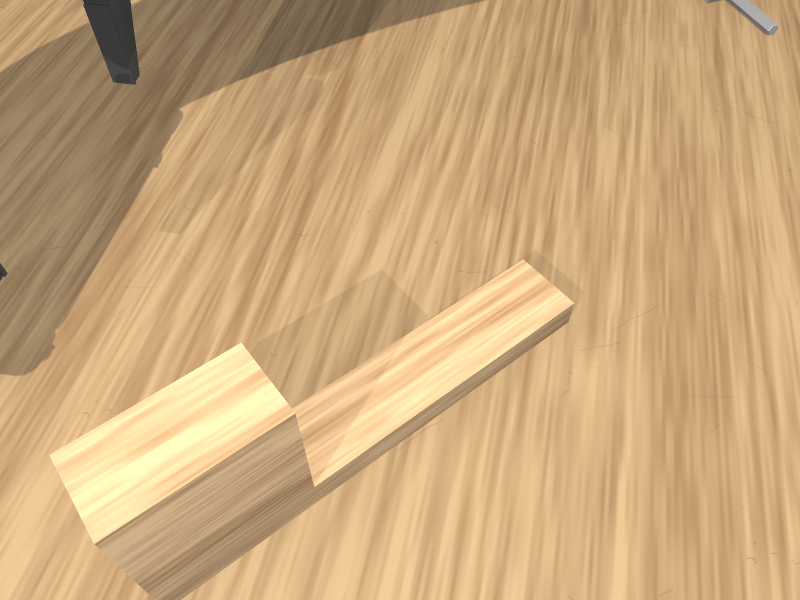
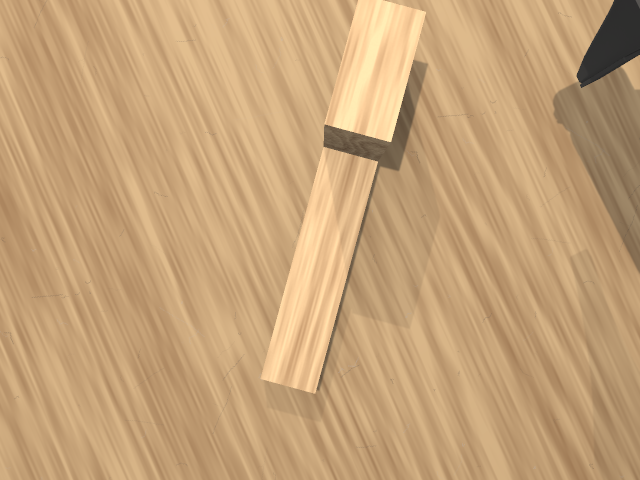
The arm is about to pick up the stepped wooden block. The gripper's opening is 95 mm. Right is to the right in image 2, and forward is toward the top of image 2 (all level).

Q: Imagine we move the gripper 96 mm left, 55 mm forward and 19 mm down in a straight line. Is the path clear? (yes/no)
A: yes
